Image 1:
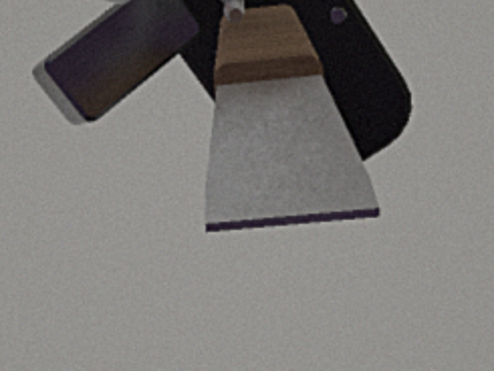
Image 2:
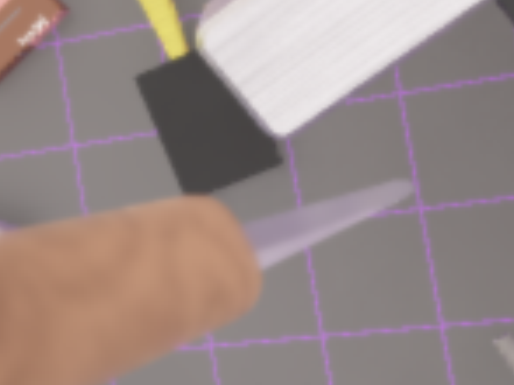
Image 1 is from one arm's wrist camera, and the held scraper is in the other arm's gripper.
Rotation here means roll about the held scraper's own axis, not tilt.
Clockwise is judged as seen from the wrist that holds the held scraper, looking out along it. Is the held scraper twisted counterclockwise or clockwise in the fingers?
Counterclockwise
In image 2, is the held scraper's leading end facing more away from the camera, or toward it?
Away
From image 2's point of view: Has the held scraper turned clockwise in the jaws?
No
